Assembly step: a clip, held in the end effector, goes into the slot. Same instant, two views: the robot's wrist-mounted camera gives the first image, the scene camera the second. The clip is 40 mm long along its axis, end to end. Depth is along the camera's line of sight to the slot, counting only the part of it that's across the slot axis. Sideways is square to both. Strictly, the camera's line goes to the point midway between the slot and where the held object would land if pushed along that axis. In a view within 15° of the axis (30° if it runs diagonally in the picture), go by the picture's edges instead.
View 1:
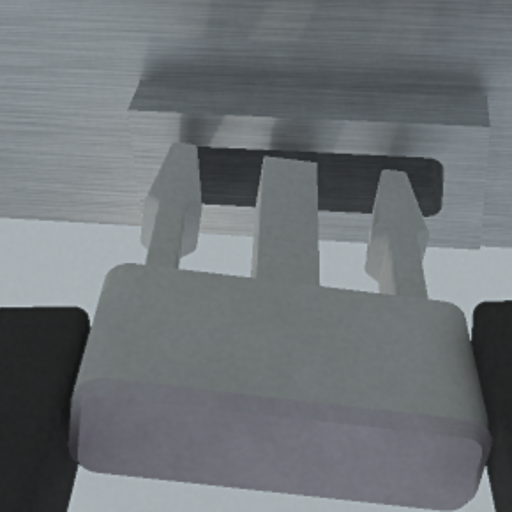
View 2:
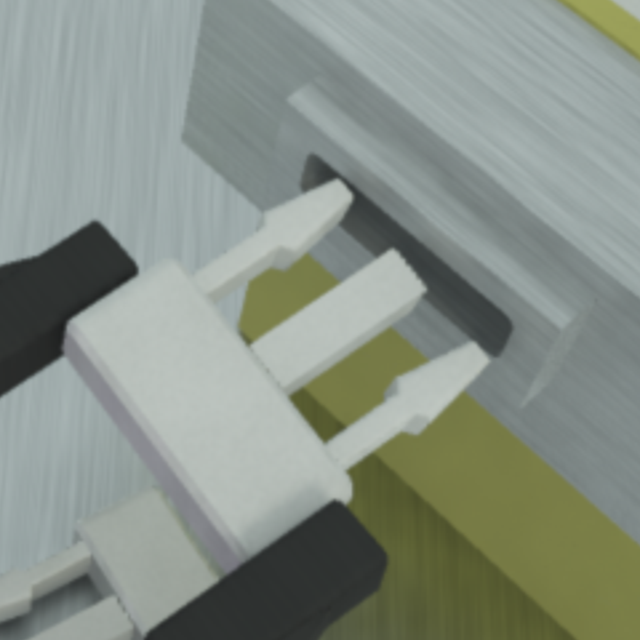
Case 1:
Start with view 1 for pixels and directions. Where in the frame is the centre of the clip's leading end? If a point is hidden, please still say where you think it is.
[285, 183]

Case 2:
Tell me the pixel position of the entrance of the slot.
[306, 181]

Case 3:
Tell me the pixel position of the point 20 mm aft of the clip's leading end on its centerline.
[283, 297]

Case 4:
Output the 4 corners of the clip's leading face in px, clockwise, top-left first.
[171, 141], [407, 172], [395, 224], [165, 195]

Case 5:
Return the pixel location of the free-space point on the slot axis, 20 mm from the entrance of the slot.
[287, 305]

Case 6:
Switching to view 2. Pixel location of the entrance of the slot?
[402, 253]

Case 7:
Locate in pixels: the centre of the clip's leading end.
[404, 278]

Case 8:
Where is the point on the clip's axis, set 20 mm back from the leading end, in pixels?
[277, 365]

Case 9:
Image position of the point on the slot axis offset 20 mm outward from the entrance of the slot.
[289, 344]

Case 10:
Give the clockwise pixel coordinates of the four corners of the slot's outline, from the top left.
[309, 147], [516, 323], [497, 362], [298, 190]

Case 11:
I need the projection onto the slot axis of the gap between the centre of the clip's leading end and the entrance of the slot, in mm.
1.9

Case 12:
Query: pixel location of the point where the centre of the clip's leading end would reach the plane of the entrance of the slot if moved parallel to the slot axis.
[414, 270]

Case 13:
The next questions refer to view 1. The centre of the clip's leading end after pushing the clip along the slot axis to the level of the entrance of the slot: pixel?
[287, 174]

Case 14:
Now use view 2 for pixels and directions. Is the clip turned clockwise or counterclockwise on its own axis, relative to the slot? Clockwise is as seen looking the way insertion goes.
clockwise

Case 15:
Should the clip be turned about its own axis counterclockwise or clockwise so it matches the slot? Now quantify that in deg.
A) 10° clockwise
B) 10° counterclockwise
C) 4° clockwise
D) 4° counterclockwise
B

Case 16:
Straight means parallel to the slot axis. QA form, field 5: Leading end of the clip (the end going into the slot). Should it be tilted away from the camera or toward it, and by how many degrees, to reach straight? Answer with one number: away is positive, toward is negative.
7°

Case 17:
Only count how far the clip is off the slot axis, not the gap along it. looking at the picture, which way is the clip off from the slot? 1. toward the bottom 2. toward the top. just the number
1

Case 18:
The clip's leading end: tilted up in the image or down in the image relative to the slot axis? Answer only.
down

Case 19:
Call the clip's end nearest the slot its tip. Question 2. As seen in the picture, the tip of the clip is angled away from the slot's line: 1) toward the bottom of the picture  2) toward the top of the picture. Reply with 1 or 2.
1

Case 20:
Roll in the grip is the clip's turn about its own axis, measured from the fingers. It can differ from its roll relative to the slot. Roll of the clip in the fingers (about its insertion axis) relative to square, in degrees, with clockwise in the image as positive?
10°

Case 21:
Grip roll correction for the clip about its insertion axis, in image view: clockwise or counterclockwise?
counterclockwise

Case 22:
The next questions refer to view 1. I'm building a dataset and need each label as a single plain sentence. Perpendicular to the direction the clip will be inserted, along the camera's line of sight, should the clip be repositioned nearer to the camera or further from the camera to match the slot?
It should be repositioned further from the camera.

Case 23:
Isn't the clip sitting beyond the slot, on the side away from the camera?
No
